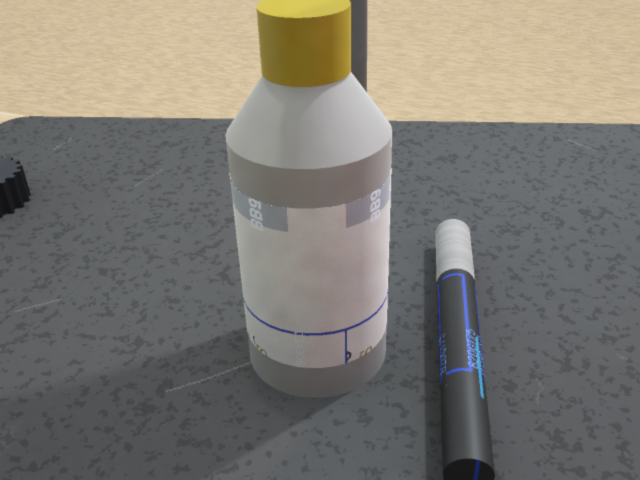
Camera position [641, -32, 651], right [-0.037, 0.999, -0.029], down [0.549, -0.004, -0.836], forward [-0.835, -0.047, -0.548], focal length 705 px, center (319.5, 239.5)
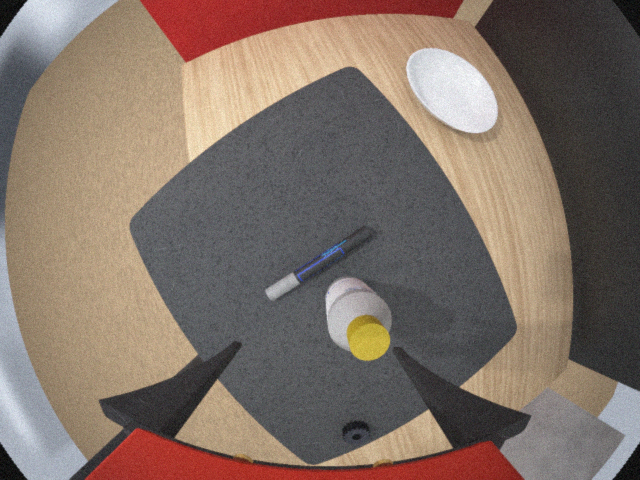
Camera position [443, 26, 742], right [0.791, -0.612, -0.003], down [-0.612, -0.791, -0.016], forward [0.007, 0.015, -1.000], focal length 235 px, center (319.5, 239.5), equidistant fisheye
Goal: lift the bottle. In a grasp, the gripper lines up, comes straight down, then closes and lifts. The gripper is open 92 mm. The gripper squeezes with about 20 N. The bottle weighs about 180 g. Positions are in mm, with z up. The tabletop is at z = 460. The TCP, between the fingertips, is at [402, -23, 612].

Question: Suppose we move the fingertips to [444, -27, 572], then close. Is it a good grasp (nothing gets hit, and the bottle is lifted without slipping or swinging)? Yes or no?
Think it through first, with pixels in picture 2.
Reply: Open fingertips: [303, 297] and [421, 297]
Their height above the table: 112 mm
Way in: clear.
Between the pads: nothing. They close 9 mm to the side of it.
Answer: No
